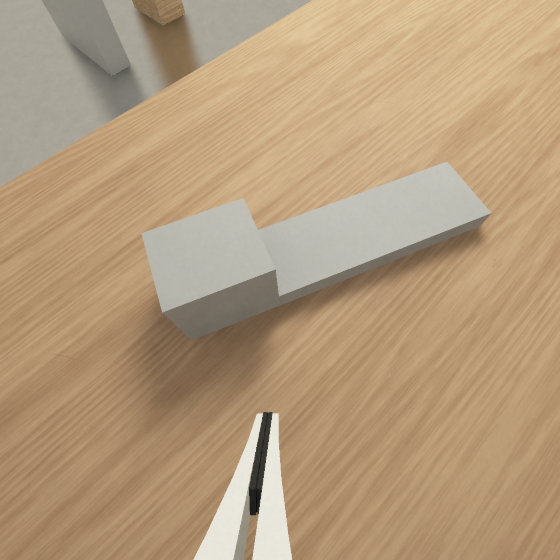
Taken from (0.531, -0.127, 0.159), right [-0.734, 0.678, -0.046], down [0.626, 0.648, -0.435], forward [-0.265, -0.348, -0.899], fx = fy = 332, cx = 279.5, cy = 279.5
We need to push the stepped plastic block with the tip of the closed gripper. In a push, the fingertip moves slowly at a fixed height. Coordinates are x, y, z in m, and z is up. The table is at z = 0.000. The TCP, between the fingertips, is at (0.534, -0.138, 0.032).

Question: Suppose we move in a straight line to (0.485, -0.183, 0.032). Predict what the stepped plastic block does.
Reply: It slides along with almost no turn.

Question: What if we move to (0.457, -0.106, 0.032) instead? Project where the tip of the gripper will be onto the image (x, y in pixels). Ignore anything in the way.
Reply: (474, 338)
